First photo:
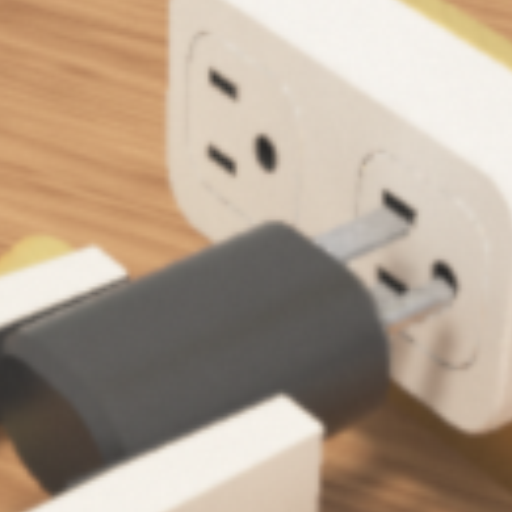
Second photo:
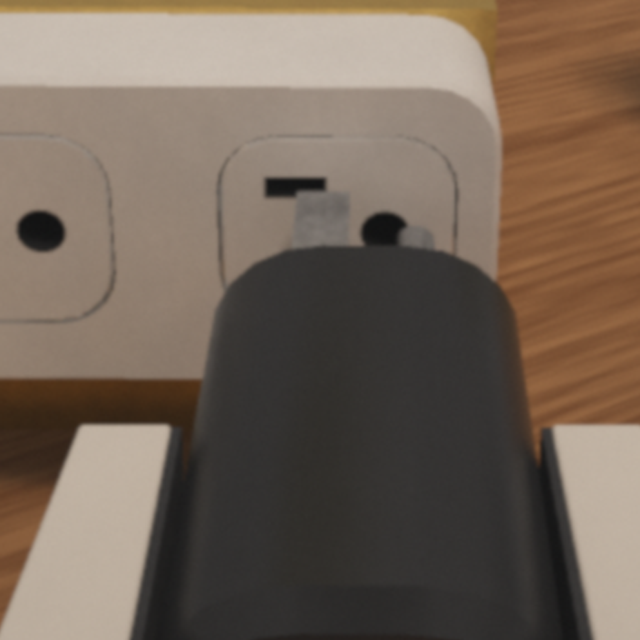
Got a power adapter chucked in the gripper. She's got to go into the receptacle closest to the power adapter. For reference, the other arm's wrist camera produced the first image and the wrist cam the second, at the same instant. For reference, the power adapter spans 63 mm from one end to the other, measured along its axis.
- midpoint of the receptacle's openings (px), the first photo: (418, 262)
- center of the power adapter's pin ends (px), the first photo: (419, 274)
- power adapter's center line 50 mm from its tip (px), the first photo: (134, 405)
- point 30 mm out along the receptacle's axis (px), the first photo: (254, 330)
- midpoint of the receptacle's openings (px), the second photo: (337, 232)
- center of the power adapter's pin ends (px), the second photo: (366, 239)
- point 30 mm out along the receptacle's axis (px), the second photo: (332, 395)
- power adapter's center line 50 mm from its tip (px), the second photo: (361, 585)
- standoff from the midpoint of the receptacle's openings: 3 mm
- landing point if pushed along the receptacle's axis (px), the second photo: (366, 225)
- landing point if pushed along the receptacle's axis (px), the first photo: (434, 267)
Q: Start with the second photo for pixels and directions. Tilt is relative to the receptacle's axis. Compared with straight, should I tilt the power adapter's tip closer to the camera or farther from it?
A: Farther from the camera.
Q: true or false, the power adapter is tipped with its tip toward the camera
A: true
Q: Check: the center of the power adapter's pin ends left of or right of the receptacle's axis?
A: right
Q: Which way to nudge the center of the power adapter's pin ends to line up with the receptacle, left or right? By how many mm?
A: left, 4 mm
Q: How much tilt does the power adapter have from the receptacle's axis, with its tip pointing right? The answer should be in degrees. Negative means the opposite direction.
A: 1
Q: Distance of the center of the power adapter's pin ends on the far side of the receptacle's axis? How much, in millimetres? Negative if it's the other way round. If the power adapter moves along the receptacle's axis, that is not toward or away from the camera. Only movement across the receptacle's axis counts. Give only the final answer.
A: -1
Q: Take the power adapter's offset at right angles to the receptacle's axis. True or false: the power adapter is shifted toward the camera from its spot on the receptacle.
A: True
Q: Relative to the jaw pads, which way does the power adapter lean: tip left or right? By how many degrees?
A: right, 1 deg
